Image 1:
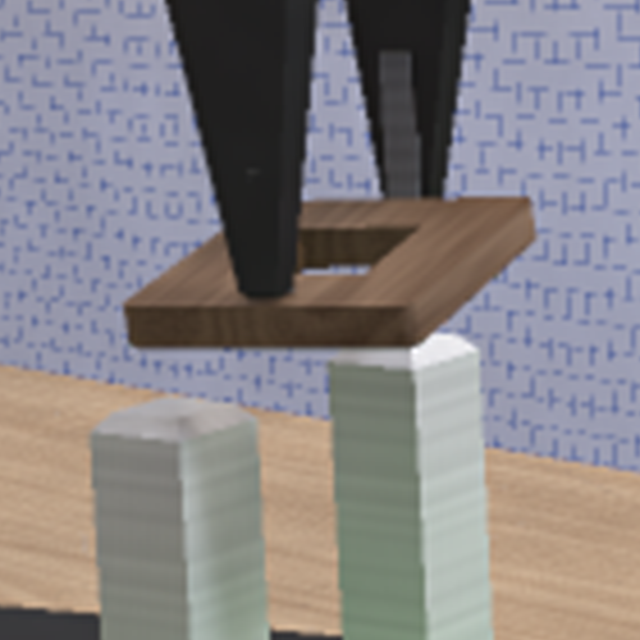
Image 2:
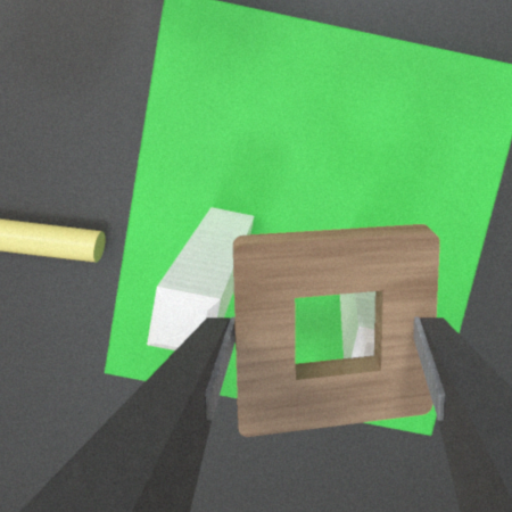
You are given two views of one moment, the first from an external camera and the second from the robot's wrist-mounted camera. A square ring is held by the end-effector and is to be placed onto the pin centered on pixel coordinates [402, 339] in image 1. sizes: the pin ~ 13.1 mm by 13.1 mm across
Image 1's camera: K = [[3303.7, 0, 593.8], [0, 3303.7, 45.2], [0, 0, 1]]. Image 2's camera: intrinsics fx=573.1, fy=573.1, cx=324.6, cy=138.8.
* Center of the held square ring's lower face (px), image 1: (338, 292)
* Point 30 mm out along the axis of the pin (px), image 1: (390, 93)
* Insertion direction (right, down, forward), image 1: [0.04, 0.99, 0.10]
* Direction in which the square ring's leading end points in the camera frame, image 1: [0.14, 0.96, 0.25]
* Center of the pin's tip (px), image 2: (181, 326)
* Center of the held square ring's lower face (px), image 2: (333, 321)
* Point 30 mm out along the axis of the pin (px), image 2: (132, 424)
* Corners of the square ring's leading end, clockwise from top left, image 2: (232, 235), (430, 222), (423, 397), (237, 419)
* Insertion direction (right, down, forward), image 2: [0.00, -0.17, 0.99]
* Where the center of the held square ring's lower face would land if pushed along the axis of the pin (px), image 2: (332, 293)
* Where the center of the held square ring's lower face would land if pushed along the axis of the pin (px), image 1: (343, 392)
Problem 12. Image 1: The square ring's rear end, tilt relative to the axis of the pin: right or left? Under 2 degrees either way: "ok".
Left
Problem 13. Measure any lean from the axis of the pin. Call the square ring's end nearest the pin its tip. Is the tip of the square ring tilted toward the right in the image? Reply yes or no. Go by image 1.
yes
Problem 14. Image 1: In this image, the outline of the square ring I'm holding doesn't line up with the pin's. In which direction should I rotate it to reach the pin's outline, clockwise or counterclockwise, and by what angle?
Clockwise, 12.0°.
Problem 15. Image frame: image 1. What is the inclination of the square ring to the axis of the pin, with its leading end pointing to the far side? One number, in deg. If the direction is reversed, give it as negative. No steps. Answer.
8.7
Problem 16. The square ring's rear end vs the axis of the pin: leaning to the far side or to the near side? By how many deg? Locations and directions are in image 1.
Near side, 8.7 degrees
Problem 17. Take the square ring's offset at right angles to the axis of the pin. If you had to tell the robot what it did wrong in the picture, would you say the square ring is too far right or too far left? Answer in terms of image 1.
I'd say it's too far left.
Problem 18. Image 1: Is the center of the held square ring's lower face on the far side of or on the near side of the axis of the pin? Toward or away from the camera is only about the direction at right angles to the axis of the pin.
Near side
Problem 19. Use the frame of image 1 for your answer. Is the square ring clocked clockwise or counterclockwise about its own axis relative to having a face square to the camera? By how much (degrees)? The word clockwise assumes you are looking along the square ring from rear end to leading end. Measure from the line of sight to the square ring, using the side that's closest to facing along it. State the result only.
Clockwise, 28.4 degrees
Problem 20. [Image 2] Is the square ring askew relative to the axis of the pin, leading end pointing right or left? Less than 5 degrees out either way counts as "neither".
Left
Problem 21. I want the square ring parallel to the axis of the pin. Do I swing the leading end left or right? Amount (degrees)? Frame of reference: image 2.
Right, 10.6 degrees
